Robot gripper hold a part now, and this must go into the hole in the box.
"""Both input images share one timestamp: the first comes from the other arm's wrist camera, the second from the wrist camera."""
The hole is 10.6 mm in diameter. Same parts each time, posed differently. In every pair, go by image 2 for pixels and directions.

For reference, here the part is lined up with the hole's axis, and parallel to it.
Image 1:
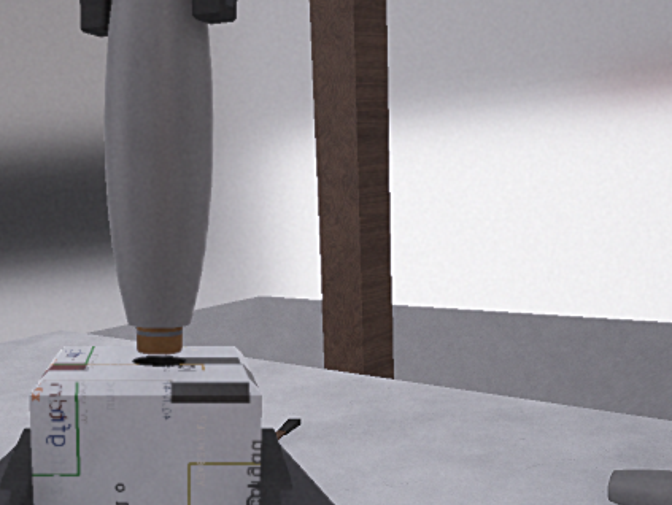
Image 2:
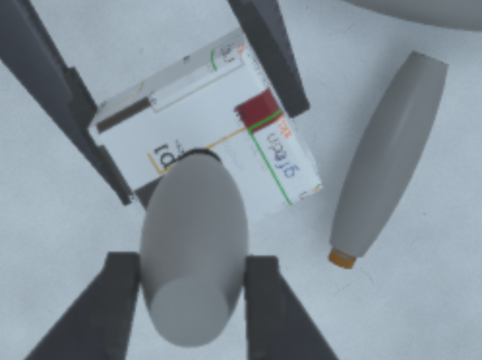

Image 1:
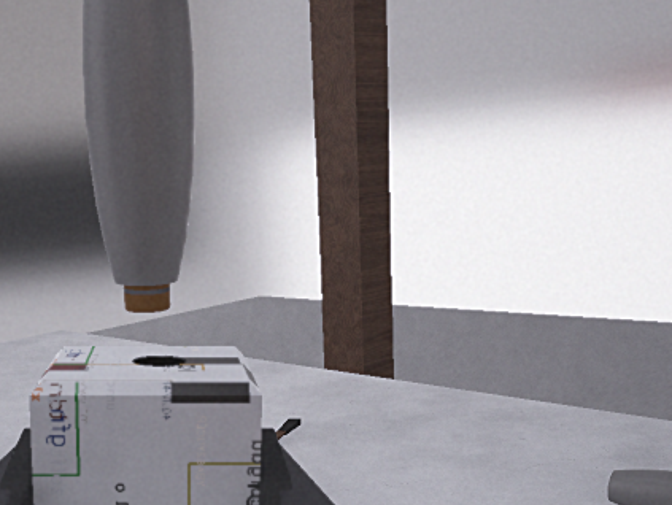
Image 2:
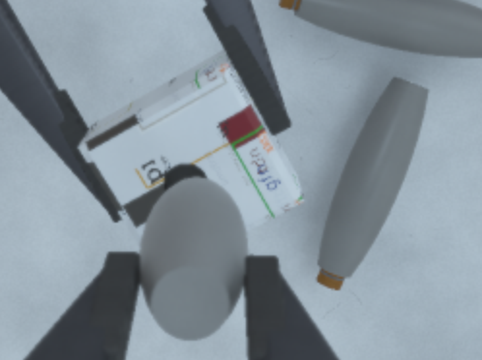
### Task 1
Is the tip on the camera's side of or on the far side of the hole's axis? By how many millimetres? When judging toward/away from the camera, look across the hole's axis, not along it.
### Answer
0 mm
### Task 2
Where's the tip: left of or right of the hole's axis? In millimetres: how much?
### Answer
right, 3 mm
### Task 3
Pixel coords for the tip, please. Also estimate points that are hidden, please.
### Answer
[198, 199]
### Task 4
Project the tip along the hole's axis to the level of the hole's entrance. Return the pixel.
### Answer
[198, 188]
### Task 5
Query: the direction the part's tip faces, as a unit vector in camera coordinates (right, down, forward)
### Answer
[0.02, -0.25, 0.97]

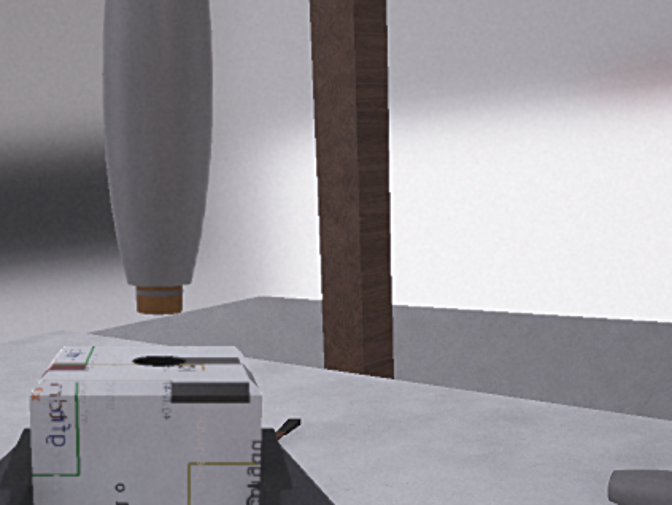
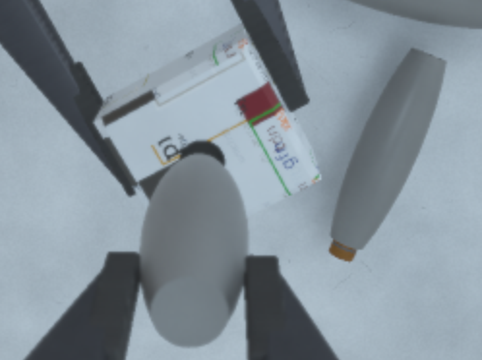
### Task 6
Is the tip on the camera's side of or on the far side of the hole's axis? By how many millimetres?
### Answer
0 mm
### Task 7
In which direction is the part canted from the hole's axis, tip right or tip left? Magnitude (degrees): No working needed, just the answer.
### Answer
0°
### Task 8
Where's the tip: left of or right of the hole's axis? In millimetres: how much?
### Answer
0 mm
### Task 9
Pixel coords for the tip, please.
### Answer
[199, 173]
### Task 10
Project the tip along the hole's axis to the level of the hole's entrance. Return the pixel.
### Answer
[201, 160]
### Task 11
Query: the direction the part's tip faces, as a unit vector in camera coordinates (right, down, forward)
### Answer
[0.03, -0.35, 0.94]

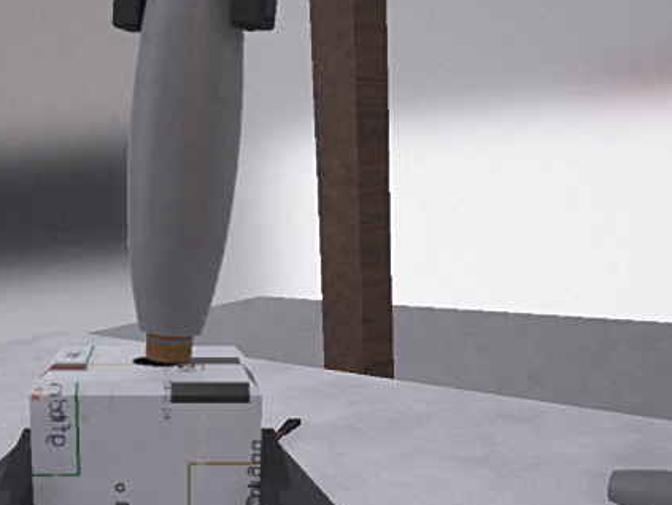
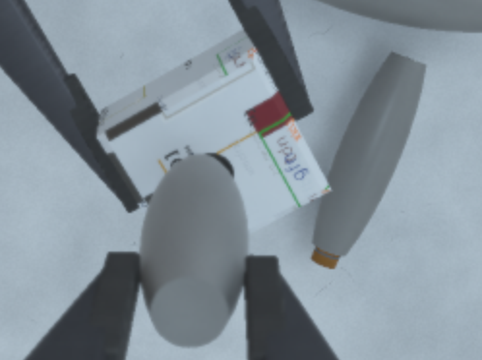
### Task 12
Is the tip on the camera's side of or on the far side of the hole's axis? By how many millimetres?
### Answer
camera's side, 2 mm
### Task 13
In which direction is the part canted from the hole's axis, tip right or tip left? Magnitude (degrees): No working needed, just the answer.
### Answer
right, 5°
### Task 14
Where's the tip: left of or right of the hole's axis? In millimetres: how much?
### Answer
left, 2 mm
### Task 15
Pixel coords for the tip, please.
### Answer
[199, 173]
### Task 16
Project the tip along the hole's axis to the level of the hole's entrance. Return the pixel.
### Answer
[199, 171]
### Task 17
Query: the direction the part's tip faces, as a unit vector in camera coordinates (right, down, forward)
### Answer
[0.03, -0.35, 0.94]

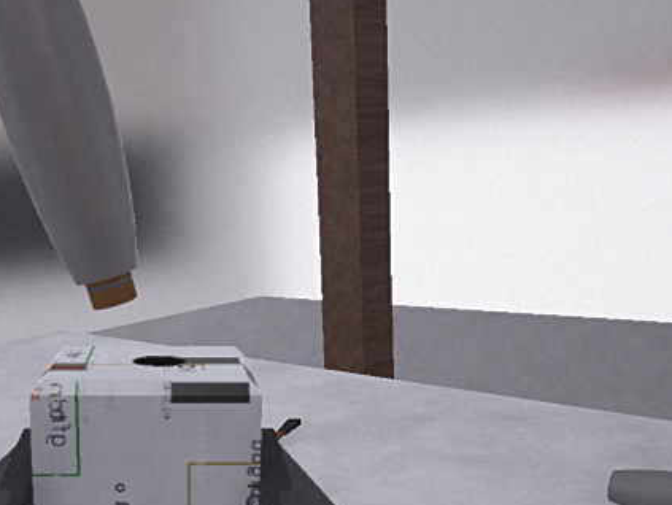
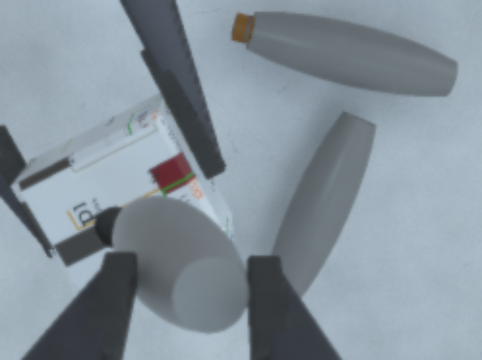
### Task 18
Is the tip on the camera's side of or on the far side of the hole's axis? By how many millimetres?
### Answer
camera's side, 7 mm
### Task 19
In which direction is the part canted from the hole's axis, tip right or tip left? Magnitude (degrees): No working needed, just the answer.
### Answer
left, 10°
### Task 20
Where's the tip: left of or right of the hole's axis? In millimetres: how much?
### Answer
right, 5 mm
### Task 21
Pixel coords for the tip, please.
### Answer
[140, 223]
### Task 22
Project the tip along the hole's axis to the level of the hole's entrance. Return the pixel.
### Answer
[144, 208]
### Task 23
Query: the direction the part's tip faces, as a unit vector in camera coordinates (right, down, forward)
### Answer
[-0.20, -0.16, 0.97]
